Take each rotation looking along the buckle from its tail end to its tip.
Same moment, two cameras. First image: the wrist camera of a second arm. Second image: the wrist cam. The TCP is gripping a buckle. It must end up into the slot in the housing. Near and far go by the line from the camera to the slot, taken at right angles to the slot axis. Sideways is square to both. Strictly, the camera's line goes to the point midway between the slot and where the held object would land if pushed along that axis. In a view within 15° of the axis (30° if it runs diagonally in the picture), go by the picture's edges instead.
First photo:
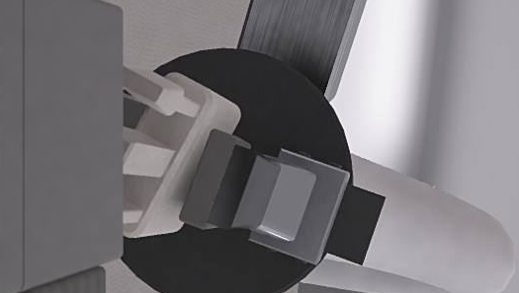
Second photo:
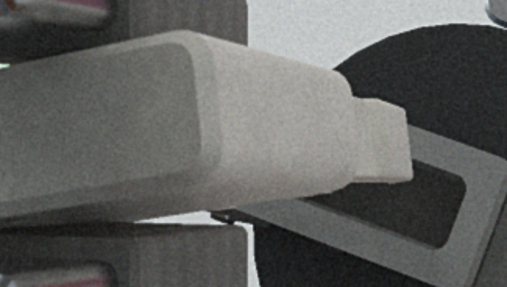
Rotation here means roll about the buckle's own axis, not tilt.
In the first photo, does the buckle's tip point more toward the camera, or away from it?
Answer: toward
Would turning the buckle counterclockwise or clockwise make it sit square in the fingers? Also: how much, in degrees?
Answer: 9 degrees clockwise
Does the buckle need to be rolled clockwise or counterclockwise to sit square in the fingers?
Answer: clockwise
